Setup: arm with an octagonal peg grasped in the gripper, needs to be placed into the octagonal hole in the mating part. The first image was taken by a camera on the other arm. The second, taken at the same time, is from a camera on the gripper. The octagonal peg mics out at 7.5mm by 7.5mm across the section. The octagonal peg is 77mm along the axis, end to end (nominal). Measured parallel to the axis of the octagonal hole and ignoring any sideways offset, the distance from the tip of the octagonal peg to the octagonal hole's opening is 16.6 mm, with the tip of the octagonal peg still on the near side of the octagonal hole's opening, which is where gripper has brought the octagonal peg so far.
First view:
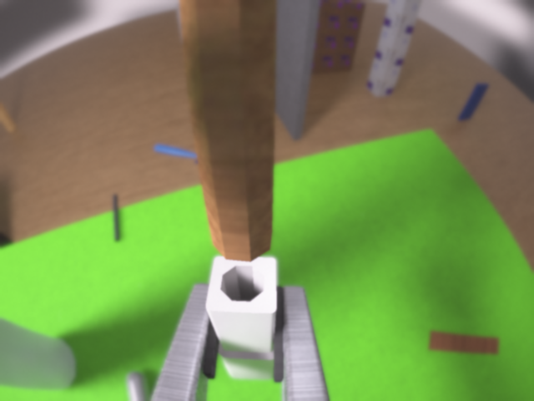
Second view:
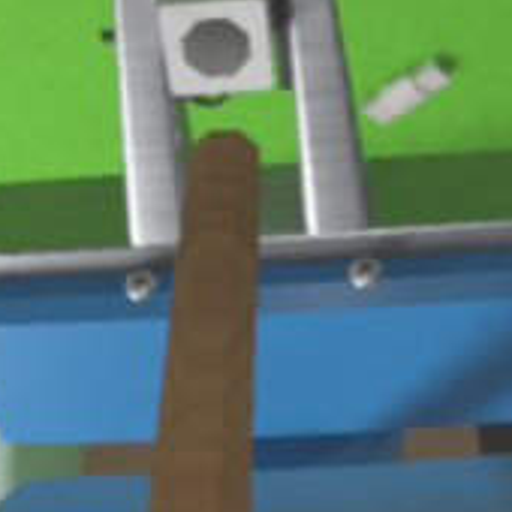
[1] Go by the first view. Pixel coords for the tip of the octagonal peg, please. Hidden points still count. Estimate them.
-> [243, 240]
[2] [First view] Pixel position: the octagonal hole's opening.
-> [242, 282]
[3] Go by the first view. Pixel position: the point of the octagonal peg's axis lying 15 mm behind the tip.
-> [235, 137]
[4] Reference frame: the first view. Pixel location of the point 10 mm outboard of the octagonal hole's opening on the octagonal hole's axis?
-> [238, 249]
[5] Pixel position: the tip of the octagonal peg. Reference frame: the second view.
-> [226, 155]
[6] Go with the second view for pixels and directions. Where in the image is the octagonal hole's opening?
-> [216, 48]
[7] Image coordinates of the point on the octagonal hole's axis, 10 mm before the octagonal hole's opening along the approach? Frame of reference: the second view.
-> [211, 92]
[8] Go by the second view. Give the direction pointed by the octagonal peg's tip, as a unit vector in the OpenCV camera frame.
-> [0.01, -0.64, 0.77]
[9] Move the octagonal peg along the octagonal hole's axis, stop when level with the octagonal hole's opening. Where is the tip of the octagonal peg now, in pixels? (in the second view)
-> [232, 75]
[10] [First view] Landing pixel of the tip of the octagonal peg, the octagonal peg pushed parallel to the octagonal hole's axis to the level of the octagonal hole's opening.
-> [249, 301]
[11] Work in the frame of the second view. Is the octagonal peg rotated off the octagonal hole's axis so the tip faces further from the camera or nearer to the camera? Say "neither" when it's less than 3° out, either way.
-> neither
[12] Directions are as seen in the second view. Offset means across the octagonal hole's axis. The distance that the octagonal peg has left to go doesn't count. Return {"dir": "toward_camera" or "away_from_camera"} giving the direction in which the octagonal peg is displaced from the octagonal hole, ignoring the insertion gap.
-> {"dir": "away_from_camera"}
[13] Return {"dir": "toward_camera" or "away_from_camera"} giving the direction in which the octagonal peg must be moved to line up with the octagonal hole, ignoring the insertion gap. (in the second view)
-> {"dir": "toward_camera"}
